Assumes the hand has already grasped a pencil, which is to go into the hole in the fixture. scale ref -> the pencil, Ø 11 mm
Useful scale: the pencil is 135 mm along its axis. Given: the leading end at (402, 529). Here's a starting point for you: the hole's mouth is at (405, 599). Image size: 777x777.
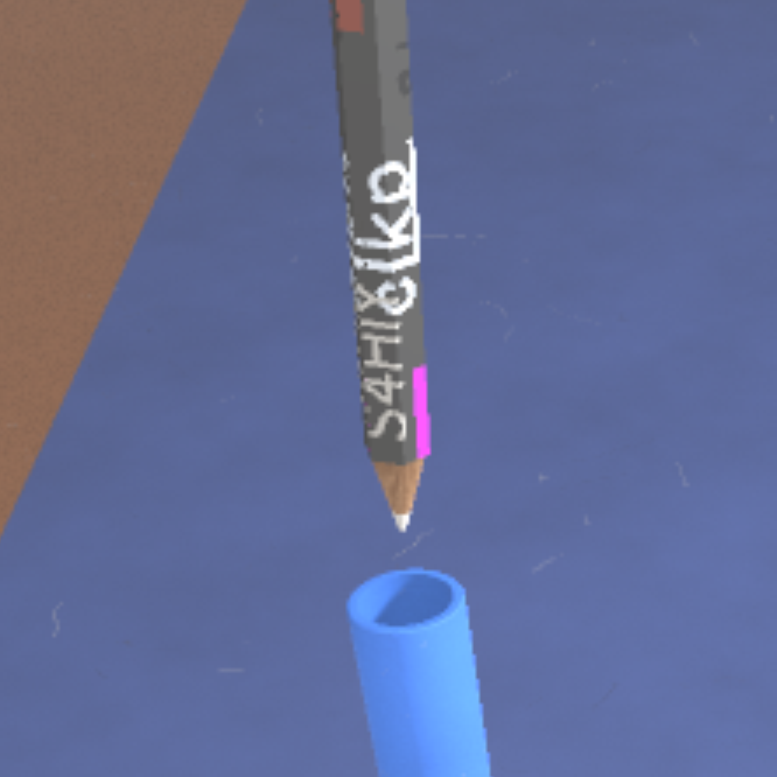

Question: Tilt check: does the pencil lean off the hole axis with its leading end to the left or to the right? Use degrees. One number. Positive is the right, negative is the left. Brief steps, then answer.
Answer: Leading end at (402, 529)
50 mm back along its center line: (382, 231)
If it were straight, that would be at (352, 229)
The difference has a component of 29.1 px to the right
At about 6.81 px/mm, that's 29.1 / 6.81 = 4.3 mm
Its back end leans asin(4.3 / 50) = 5° that way, so its leading end points to the left
Final answer: -5
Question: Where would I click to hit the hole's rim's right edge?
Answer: (453, 592)
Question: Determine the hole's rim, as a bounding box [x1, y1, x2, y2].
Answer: [356, 573, 453, 626]
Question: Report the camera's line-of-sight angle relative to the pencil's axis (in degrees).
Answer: 59°
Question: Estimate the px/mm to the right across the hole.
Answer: 6.0
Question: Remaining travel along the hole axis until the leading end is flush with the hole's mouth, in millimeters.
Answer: 11.5 mm
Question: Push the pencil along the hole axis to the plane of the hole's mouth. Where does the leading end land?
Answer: (412, 588)
